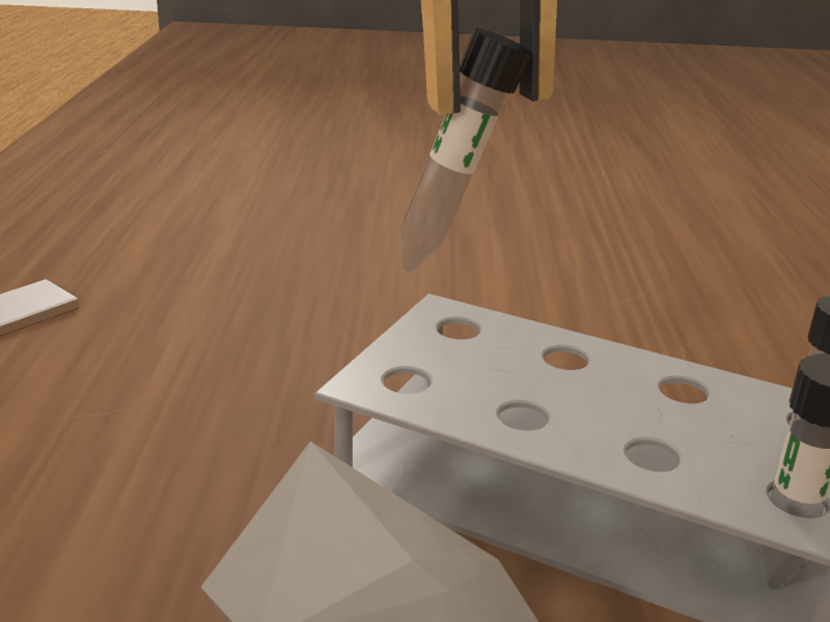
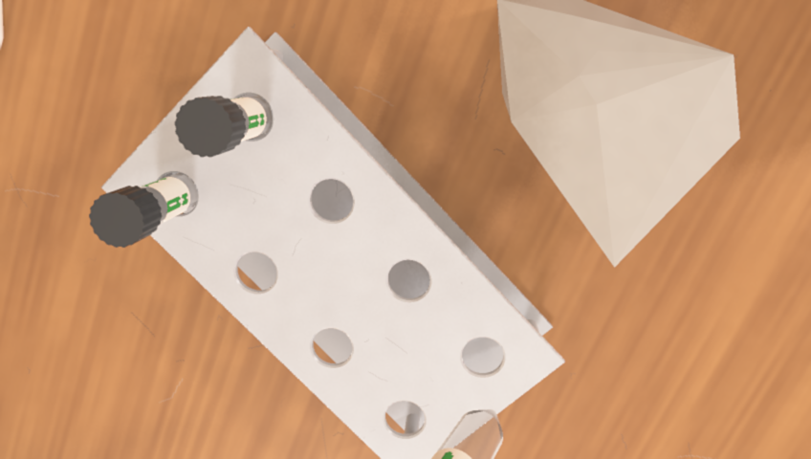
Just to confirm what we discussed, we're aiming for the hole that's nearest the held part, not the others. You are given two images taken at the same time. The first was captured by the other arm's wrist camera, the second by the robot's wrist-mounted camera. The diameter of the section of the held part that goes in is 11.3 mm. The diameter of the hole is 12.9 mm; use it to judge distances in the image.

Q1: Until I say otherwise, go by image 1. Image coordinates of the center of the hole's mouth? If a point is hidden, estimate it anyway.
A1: [406, 379]

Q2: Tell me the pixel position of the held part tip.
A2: [407, 269]

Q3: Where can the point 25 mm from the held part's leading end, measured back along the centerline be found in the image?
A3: [444, 179]

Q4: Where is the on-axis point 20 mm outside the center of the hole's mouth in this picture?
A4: [409, 313]

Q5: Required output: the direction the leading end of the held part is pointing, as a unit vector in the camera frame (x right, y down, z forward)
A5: [-0.36, 0.84, 0.41]

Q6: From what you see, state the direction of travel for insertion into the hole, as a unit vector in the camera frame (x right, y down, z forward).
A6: [-0.04, 0.88, 0.47]

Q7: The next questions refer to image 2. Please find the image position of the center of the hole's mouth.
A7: [482, 357]

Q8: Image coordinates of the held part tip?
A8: [491, 414]

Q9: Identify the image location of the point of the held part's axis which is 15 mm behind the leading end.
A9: [474, 441]

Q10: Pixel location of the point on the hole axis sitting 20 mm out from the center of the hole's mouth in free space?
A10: [485, 389]

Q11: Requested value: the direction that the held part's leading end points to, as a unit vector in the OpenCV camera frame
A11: [0.39, -0.15, 0.91]

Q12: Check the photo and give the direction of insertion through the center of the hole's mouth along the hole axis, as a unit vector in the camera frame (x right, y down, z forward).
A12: [0.08, -0.25, 0.96]

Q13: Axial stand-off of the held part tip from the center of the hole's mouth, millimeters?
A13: 32.8 mm

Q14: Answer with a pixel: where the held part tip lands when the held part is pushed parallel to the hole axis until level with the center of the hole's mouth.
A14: [485, 357]

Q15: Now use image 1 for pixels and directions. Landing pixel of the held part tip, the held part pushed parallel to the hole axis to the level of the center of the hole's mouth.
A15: [403, 380]

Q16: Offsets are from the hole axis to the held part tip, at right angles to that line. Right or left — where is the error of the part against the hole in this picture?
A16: Left

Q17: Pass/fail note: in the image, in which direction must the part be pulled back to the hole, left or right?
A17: Right

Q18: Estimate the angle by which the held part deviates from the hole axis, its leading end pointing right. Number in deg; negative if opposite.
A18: -19

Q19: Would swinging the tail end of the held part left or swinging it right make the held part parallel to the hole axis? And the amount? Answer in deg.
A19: 19° left

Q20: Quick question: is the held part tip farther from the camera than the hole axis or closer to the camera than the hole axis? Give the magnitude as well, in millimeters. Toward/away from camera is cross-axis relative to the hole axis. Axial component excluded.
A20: 0.4 mm closer

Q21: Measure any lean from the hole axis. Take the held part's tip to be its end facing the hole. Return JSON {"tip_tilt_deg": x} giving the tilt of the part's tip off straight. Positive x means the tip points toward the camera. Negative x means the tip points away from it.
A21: {"tip_tilt_deg": 2}

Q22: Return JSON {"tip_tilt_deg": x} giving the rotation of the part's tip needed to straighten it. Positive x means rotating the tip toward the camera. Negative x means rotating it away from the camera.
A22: {"tip_tilt_deg": -2}
